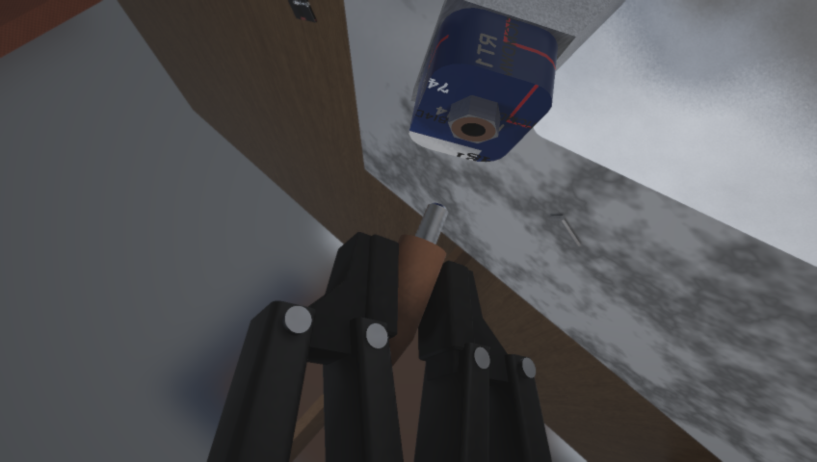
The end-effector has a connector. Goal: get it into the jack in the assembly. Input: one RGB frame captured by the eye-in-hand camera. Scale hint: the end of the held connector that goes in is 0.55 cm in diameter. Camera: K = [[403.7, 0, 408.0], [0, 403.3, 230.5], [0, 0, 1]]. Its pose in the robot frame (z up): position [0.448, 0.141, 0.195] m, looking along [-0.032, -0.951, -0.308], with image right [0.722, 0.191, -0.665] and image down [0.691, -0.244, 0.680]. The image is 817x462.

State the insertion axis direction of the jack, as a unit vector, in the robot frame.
[-0.53, 0.00, -0.85]

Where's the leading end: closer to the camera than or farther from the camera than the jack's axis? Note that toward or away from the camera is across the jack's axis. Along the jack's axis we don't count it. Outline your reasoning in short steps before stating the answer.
Leading end at [439, 206], jack at [473, 129]
Gap along the axis ≈ 19.8 mm
Pushed straight in, it lands at [451, 137]
Its miss has a component of 10.5 px farther from the camera
Scale that way ≈ 2.05 px/mm
Offset = 10.5 / 2.05 = 5.1 mm
Final answer: farther

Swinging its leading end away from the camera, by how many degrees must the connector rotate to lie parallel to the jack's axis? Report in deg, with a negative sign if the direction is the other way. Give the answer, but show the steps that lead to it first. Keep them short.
If it were straight, the connector would be seen about 70° from end-on
It's seen about 69° from end-on
Its back end leans 70 - 69 = 1° closer to the camera, so its leading end points farther from the camera
Final answer: -1

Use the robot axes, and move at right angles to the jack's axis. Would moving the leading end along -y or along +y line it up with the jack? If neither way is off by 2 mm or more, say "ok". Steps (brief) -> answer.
Move right ≈ 5.2 mm, along [0.83, 0.23, -0.51]
Move farther from the camera ≈ -5.1 mm, along [0.20, -0.97, -0.12]
y: 5.2 × 0.23 + -5.1 × -0.97 = 6.1 mm
Final answer: +y

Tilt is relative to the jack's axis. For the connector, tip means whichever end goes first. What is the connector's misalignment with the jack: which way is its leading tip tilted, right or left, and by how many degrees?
Right, 11 degrees

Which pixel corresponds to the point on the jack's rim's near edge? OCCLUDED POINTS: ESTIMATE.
[474, 123]

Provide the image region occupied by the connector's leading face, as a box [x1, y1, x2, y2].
[431, 202, 446, 210]

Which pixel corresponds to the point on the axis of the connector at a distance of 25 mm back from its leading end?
[401, 299]

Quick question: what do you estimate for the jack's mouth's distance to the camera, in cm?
10.6 cm

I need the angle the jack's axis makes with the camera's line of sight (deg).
59 degrees

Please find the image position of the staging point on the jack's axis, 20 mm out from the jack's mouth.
[461, 203]

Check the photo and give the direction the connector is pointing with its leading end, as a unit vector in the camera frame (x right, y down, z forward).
[0.37, -0.89, 0.27]

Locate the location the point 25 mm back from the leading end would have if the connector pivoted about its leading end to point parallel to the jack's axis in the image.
[421, 305]
